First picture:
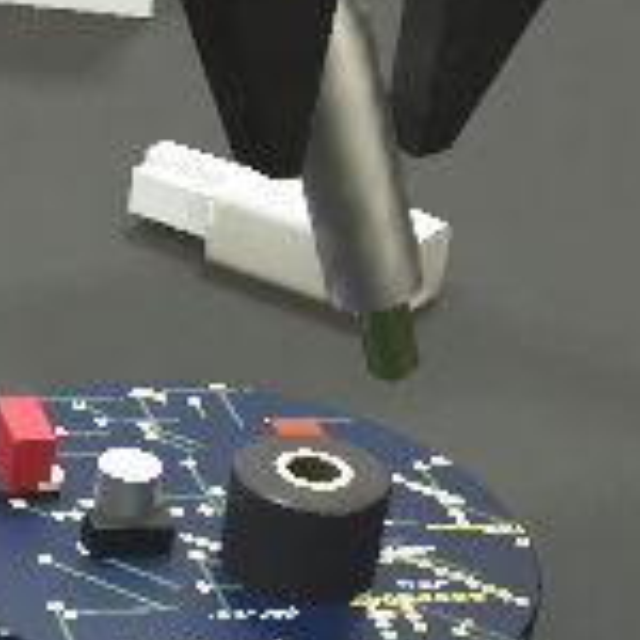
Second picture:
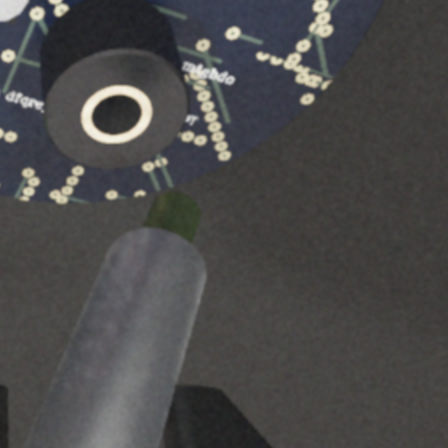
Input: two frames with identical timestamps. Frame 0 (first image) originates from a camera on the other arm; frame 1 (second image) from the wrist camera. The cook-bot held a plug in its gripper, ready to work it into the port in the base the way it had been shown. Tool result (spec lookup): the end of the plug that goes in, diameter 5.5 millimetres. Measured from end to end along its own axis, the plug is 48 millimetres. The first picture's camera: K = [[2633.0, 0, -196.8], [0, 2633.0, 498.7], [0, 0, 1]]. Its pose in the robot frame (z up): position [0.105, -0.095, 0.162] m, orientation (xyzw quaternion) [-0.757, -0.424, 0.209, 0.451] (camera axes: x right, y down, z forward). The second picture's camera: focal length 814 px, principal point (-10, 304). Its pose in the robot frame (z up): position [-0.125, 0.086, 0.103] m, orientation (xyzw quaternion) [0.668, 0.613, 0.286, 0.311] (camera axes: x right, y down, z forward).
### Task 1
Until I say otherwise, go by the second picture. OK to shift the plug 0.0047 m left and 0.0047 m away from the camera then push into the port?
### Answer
No. That move goes the wrong way. Swing the plug's back end 18° right and 13° away from the camera, pivoting on its tip. Shift the plug 0.0047 m left and 0.0047 m toward the camera. Then push it straight in.
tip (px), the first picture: (395, 370)
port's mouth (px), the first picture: (313, 469)
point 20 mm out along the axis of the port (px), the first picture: (344, 304)
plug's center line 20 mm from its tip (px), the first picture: (359, 211)
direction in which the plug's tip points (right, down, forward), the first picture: [0.30, 0.78, 0.55]
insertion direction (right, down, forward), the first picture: [-0.07, 0.86, 0.51]
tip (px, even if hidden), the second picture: (177, 208)
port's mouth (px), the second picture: (116, 115)
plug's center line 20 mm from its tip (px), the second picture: (134, 327)
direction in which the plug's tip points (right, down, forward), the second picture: [0.36, -0.64, 0.68]
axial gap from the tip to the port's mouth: 0.0126 m
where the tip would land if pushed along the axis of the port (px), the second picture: (161, 136)
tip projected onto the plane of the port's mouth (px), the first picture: (374, 473)
